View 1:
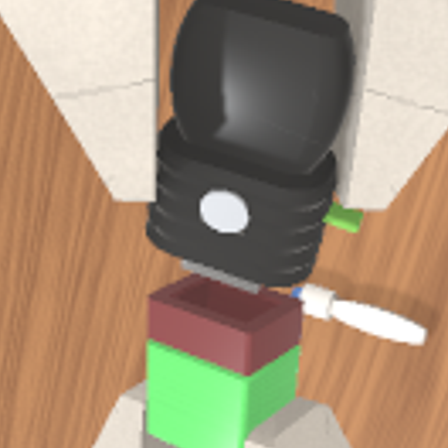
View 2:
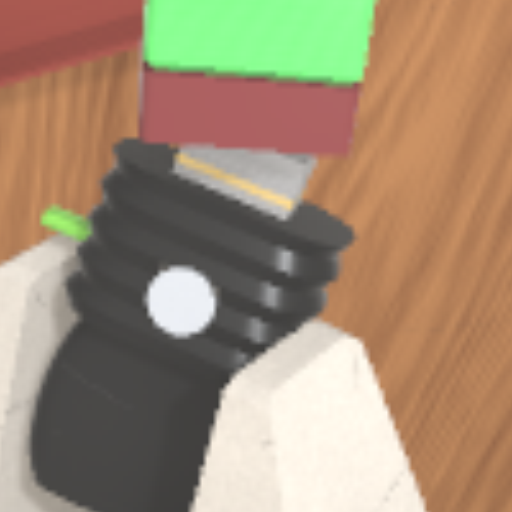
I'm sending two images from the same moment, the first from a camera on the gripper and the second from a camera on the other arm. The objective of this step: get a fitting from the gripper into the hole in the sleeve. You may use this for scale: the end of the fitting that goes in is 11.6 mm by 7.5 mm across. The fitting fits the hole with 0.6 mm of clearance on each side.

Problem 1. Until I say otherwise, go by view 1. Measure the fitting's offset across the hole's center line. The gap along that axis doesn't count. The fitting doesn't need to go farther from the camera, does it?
No, it doesn't.
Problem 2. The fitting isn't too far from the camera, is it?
Yes, it is.
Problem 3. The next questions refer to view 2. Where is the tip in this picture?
[256, 136]
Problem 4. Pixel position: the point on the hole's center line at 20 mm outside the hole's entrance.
[218, 296]
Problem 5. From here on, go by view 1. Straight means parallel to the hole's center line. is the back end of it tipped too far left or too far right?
right
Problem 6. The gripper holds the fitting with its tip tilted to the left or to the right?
The tip is tilted to the left.
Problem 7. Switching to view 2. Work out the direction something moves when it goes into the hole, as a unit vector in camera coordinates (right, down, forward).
[0.07, -0.76, -0.64]
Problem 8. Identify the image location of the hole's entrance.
[240, 113]
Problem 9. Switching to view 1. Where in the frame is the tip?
[227, 266]
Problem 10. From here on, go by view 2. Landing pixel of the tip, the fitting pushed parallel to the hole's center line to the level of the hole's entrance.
[261, 102]
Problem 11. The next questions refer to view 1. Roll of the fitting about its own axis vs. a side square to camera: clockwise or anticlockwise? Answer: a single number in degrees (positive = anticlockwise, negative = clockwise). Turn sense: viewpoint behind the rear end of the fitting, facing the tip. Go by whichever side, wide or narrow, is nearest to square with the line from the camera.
-12
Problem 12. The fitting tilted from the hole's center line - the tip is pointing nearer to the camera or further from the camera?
further
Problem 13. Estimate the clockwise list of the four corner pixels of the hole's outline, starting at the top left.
[172, 295], [208, 277], [279, 301], [245, 321]
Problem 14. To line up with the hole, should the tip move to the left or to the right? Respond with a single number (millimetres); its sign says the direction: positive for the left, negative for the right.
-0.1
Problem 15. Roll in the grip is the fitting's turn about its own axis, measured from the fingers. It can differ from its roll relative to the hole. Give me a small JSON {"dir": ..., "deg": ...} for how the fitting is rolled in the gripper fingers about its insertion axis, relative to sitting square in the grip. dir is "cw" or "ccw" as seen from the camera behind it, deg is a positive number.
{"dir": "cw", "deg": 21}
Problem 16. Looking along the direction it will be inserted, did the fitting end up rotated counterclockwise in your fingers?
No
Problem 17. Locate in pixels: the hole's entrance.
[226, 298]
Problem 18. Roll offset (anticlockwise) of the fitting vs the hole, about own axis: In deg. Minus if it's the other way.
18
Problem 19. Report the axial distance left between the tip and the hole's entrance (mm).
3.6 mm
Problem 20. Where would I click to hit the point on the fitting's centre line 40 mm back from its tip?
[271, 21]
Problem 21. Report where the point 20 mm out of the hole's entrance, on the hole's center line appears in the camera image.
[232, 165]
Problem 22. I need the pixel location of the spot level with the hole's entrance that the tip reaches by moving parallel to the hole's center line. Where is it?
[226, 288]
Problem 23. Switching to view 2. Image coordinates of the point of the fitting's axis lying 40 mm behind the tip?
[116, 490]
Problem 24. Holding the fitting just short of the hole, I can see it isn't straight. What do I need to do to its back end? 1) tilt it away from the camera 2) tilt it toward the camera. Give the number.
1
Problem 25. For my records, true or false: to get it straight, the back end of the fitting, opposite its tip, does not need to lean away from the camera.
False
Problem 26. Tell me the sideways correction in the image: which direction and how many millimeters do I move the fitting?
Left, 1.7 mm
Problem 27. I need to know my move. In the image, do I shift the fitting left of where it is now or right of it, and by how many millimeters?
Left of it, 1.7 mm
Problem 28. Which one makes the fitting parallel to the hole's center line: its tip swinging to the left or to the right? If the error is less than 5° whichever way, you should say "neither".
left
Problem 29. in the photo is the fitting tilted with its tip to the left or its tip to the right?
right
